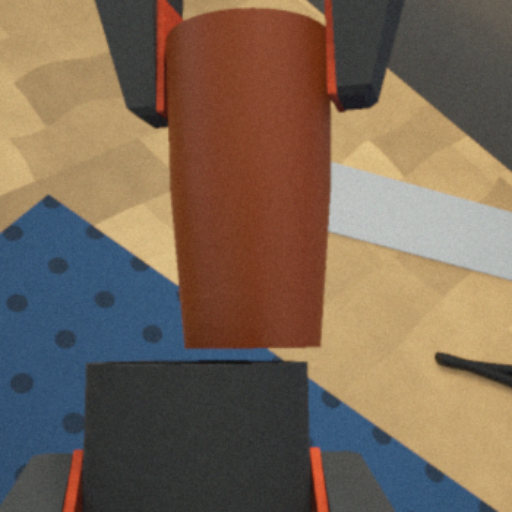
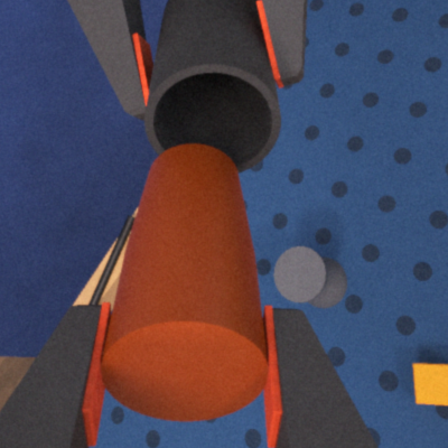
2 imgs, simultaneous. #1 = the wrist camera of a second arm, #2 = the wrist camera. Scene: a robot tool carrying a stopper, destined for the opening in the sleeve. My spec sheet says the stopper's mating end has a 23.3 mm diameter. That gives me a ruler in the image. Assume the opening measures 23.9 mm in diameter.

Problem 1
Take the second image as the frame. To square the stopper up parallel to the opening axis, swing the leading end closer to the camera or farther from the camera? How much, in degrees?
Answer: closer, 0.4°

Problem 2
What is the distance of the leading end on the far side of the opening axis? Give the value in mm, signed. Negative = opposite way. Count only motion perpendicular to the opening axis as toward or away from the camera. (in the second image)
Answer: 13.2

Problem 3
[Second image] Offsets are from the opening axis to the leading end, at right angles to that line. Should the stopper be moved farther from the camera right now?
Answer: No
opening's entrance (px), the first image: x=197, y=362
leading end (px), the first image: x=252, y=347
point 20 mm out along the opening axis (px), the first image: x=198, y=204
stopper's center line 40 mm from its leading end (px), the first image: x=248, y=75
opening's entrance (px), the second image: x=212, y=124
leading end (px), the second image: x=193, y=180
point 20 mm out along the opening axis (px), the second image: x=212, y=189
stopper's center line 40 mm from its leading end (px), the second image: x=186, y=345
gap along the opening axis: 1.7 mm
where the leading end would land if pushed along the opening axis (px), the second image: x=194, y=175
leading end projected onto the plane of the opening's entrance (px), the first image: x=252, y=360
